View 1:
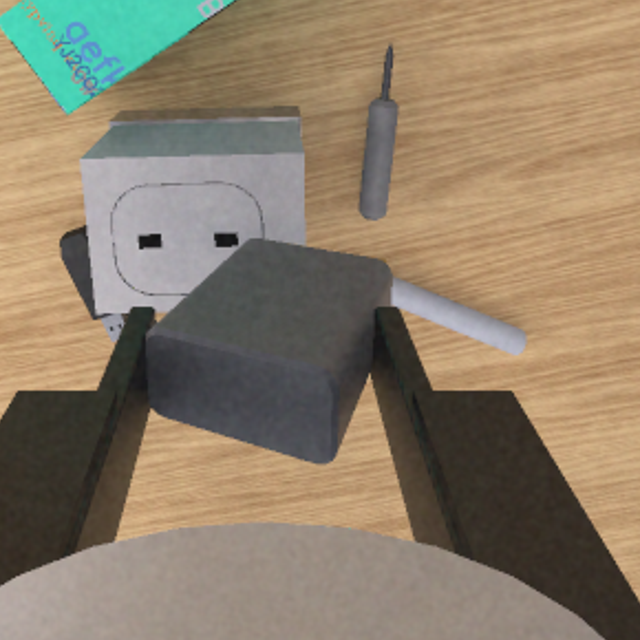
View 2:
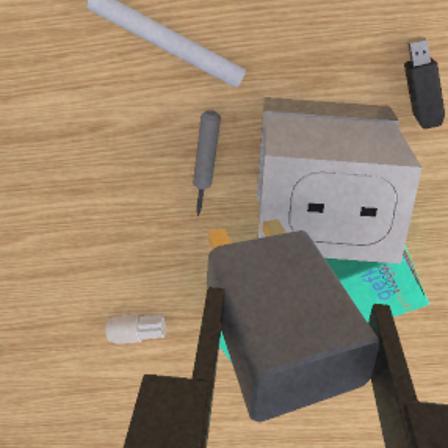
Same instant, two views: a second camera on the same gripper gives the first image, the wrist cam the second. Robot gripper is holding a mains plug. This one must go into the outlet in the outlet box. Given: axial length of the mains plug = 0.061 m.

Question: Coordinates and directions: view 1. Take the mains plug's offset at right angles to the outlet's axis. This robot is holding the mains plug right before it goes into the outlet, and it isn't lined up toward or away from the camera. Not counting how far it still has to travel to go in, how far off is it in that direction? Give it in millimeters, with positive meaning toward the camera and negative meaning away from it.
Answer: +3.1 mm
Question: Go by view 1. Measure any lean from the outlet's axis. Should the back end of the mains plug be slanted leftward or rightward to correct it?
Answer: It should be slanted rightward.
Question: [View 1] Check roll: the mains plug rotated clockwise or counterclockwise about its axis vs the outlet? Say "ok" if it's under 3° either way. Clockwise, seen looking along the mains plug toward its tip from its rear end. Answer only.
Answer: ok
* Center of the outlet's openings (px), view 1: (188, 240)
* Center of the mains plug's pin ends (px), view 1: (333, 256)
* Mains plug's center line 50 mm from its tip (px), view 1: (258, 361)
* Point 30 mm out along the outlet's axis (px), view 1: (173, 292)
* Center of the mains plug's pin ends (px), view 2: (243, 228)
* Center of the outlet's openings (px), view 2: (342, 209)
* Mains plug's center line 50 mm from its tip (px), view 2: (300, 343)
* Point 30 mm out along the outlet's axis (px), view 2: (355, 263)
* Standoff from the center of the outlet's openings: 14.9 mm
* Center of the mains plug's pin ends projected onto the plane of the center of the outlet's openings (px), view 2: (245, 204)
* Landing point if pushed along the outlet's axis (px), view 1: (327, 233)
